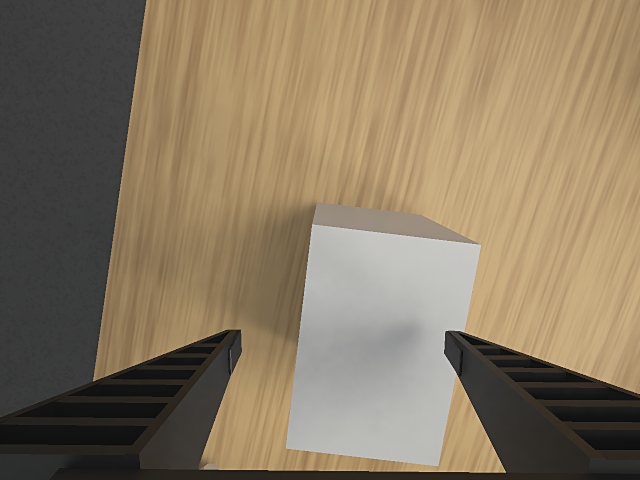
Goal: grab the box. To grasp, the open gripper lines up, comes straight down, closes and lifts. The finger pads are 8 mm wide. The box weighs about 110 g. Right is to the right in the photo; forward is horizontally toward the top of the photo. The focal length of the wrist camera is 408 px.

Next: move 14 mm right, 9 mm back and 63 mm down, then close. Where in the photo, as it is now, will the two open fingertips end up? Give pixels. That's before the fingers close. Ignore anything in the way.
(297, 302) and (433, 302)

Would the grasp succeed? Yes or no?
Yes
